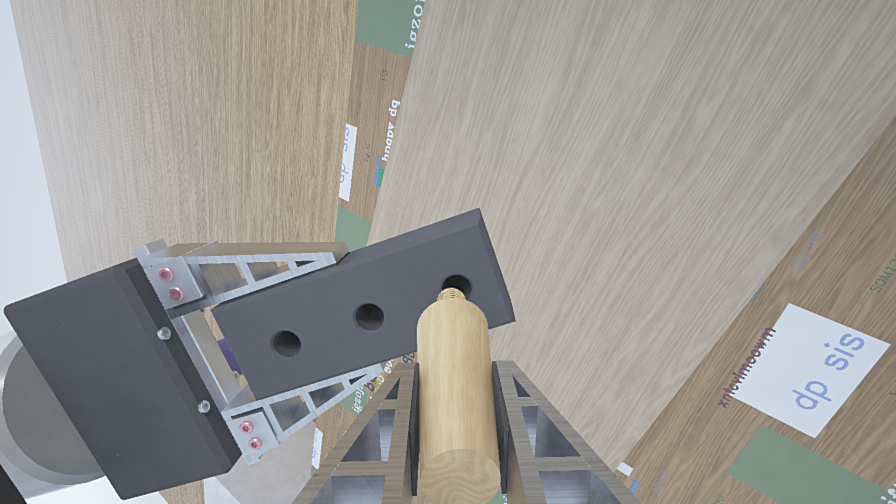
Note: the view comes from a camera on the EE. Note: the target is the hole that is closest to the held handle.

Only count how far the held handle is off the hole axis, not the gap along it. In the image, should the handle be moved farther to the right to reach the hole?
Yes
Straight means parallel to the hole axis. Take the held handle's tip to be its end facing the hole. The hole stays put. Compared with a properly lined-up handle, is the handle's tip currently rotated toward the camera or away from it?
The tip is rotated 5° toward the camera.
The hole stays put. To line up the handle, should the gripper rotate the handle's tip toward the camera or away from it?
Rotate the tip 5° away from the camera.
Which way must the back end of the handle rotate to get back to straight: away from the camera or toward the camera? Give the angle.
Toward the camera, 5°
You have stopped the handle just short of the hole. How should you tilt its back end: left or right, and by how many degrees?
Left, 4°
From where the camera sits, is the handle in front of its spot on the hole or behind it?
behind
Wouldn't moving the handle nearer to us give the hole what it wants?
Yes
